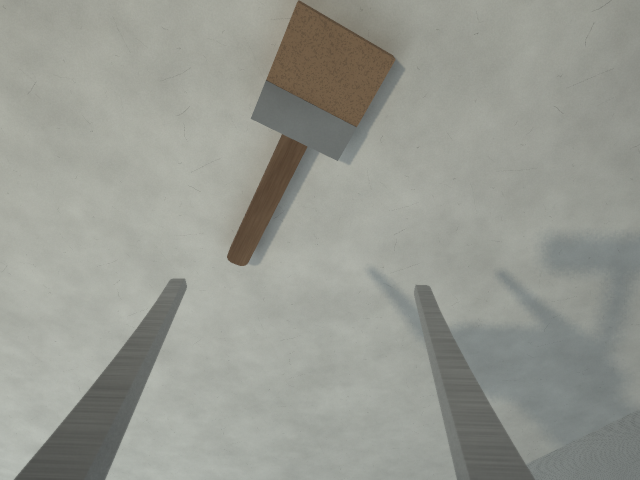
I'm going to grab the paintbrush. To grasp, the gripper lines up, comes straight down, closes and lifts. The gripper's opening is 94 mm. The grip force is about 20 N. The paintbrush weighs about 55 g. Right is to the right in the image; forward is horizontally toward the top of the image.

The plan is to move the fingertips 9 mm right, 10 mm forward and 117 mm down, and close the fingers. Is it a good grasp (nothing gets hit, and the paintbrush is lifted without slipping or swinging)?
No.

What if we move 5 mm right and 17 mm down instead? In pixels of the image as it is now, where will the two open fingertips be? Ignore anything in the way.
(209, 257) and (420, 262)

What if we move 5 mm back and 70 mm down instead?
(225, 205) and (391, 209)

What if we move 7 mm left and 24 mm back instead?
(181, 321) and (390, 327)

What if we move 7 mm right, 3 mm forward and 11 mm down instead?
(209, 259) and (428, 265)
